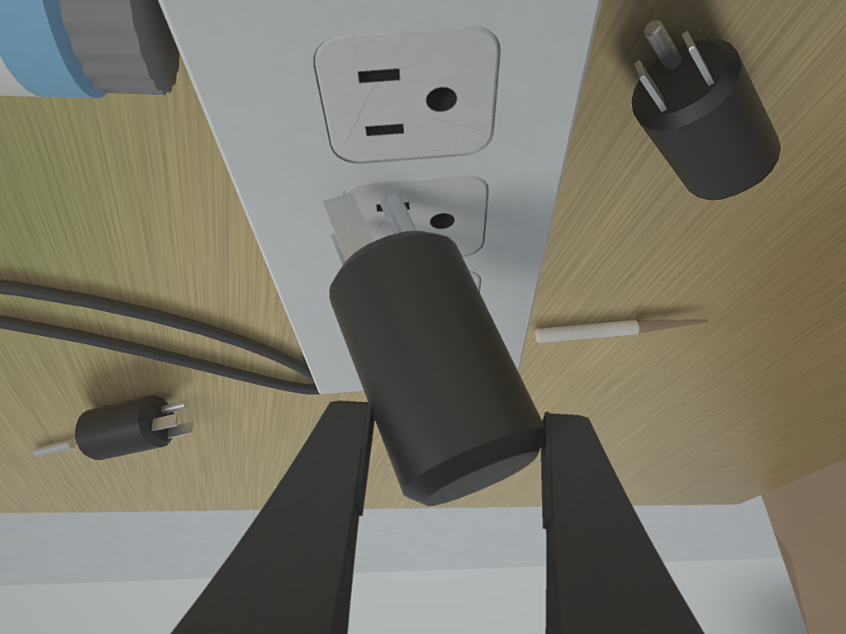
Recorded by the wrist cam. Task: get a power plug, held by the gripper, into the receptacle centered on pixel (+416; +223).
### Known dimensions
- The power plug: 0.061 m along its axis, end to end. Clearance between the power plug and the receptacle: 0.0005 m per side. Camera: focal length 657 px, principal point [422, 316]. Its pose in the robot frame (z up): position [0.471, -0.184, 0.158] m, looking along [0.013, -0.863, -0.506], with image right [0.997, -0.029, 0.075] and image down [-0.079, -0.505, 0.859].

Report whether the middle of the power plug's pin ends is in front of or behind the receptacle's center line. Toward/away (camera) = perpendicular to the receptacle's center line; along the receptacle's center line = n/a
In front
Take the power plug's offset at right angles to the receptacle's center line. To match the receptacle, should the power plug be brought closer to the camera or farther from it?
Farther
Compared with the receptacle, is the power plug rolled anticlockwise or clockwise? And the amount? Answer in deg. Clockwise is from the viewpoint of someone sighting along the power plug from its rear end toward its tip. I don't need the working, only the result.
0.4° clockwise
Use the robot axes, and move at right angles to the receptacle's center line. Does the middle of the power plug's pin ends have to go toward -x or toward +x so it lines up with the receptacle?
+x
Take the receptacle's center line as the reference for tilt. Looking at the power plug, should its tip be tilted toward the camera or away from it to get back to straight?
away
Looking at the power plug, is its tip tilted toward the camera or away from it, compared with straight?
toward
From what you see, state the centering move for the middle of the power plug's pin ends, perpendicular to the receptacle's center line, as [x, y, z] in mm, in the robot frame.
[11.1, -12.2, 0.0]
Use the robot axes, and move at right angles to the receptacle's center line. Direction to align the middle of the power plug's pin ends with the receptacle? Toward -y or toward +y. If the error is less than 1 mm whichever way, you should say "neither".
-y
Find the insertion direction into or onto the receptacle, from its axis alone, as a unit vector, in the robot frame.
[0.00, 0.00, -1.00]
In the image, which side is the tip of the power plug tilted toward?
Left
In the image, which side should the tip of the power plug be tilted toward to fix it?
Right
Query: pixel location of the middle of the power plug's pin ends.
[364, 207]
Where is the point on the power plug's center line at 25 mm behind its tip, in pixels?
[406, 306]
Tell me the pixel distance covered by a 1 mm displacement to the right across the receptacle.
4.3
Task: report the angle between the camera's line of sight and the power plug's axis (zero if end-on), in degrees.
56.6
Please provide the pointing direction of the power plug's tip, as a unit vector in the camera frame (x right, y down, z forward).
[-0.37, -0.84, 0.39]
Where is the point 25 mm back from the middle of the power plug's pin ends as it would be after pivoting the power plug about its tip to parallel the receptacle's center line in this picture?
[367, 308]
